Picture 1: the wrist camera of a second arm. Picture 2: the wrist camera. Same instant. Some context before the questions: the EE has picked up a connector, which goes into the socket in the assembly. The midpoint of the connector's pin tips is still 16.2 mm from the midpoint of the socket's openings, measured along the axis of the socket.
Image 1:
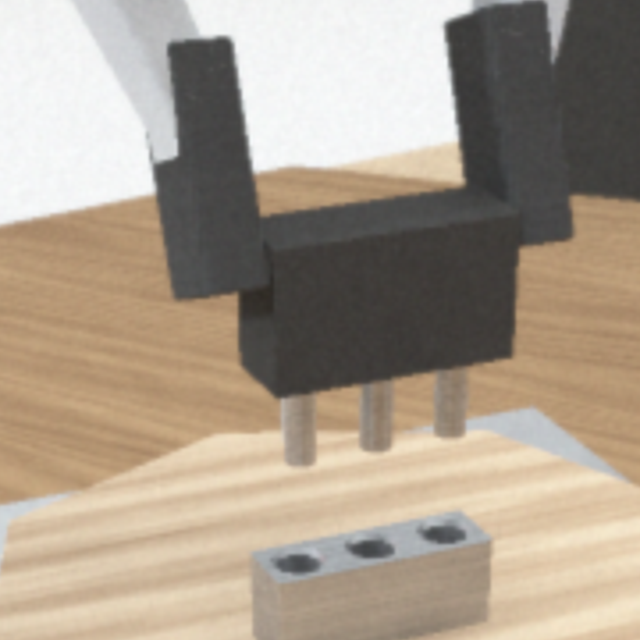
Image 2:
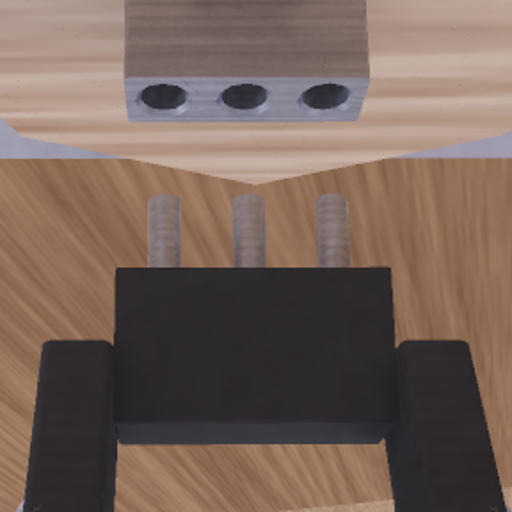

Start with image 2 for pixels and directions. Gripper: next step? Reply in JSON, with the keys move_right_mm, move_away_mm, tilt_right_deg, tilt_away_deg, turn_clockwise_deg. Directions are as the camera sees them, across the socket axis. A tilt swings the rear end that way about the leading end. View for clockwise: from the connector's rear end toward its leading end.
{"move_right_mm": -0.2, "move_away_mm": -0.3, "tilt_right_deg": 0, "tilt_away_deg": 0, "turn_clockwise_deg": 0}
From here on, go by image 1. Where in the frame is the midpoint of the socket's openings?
(372, 545)
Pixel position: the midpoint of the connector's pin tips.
(375, 446)
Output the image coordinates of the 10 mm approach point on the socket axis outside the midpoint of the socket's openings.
(373, 484)
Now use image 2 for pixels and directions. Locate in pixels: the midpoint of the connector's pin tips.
(248, 201)
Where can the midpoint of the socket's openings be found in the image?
(244, 100)
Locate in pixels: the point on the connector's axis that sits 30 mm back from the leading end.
(252, 402)
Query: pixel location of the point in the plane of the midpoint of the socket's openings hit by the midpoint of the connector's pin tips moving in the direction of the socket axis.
(246, 101)
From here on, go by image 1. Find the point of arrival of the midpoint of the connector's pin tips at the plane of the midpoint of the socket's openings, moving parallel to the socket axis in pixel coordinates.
(374, 546)
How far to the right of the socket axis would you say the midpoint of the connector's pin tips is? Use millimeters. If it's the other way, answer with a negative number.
0.3
